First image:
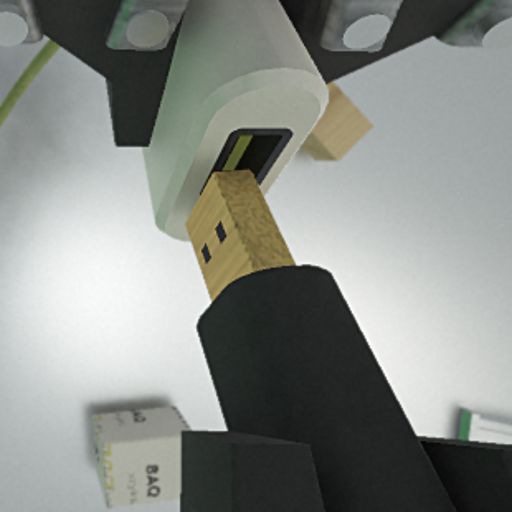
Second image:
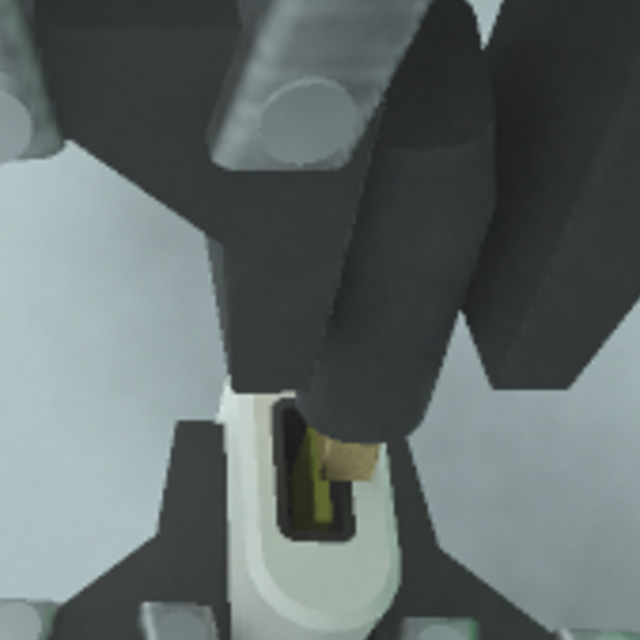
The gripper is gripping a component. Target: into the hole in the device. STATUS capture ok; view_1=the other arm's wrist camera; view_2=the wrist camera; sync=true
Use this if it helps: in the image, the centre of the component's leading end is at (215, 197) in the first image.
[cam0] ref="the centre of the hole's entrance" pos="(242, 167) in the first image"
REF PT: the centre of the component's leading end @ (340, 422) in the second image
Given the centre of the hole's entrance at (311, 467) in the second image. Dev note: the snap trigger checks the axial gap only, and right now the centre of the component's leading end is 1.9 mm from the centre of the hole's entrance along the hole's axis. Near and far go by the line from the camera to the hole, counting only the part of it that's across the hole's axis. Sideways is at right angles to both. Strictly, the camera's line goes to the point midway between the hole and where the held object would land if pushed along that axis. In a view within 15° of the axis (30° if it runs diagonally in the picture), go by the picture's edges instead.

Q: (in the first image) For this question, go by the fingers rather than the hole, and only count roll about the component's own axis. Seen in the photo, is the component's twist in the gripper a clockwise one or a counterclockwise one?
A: It's a clockwise twist.
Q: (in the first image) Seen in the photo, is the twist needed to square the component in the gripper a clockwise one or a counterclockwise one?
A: It's a counterclockwise twist.
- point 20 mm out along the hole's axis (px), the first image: (305, 353)
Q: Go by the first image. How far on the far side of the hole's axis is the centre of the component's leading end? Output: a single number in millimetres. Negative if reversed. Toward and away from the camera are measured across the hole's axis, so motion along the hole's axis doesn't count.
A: 2.3
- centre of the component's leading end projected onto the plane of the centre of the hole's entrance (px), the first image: (211, 184)
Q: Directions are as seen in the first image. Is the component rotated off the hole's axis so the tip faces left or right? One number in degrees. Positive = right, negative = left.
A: -5.4
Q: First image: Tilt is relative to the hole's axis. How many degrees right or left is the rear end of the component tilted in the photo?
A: 5.4° right.
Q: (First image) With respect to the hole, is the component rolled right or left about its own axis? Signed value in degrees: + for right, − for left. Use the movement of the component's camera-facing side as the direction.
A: 1.1
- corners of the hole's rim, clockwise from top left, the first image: (239, 133), (283, 134), (244, 195), (207, 195)
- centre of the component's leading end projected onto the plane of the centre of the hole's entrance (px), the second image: (336, 432)
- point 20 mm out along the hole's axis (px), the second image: (362, 348)
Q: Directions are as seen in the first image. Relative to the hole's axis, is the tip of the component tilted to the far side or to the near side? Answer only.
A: near side
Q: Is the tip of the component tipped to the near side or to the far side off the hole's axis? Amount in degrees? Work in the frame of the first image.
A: near side, 3.1 deg
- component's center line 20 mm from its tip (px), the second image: (367, 292)
